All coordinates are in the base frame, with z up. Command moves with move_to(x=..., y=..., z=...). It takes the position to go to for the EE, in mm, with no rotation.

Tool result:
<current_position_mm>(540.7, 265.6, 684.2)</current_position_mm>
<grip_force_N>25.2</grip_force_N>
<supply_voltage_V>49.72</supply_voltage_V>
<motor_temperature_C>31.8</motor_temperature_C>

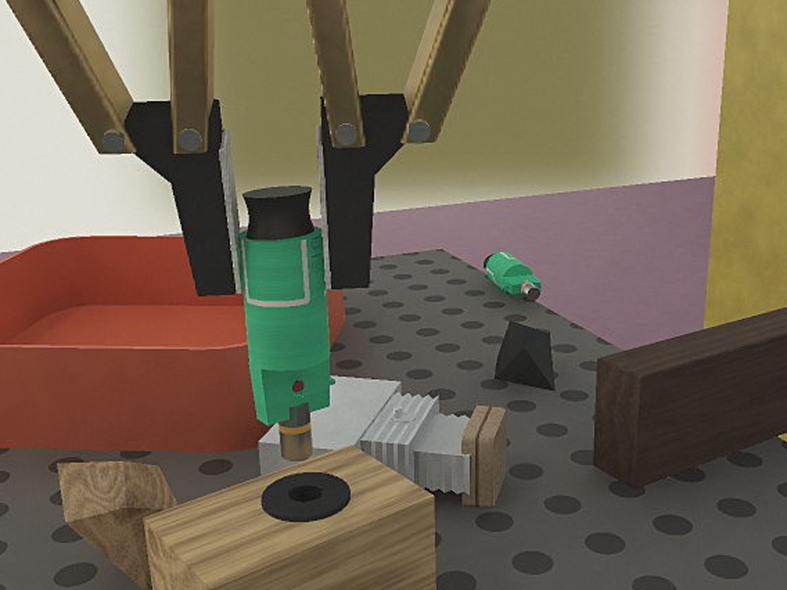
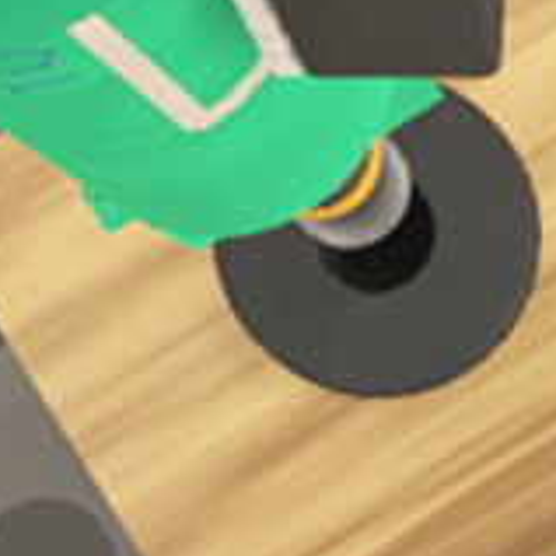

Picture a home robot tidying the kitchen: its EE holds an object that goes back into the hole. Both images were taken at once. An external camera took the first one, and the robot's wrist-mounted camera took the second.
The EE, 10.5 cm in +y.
move_to(x=540.7, y=370.6, z=684.2)
